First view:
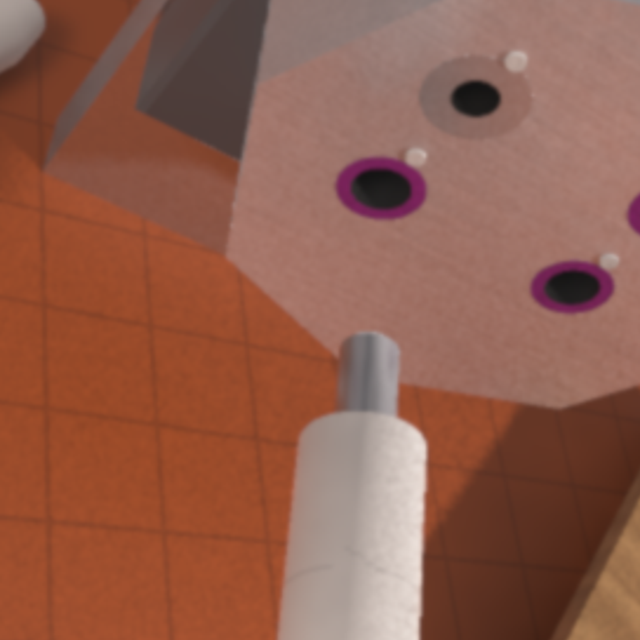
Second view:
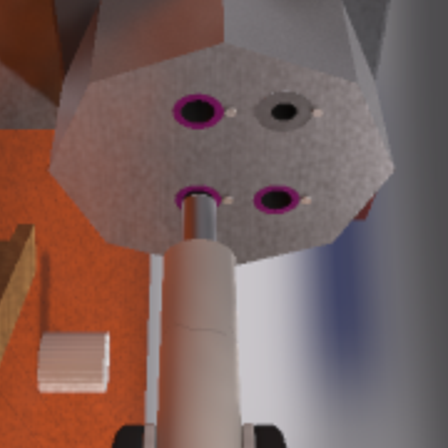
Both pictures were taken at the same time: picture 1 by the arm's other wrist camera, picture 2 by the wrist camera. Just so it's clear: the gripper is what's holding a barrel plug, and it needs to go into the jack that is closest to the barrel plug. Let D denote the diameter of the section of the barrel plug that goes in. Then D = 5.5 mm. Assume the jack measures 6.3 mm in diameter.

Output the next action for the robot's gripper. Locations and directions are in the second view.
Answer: It's lined up and straight, so guide it straight in.
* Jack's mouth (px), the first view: (381, 189)
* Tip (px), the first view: (369, 343)
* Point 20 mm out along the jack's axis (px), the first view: (369, 349)
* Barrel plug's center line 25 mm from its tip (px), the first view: (351, 595)
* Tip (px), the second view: (199, 200)
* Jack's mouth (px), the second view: (198, 111)
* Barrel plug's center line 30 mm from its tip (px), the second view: (199, 384)
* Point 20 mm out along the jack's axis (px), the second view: (197, 203)
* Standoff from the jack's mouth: 20 mm
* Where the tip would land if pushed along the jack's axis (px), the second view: (199, 111)
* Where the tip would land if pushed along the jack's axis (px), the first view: (381, 187)
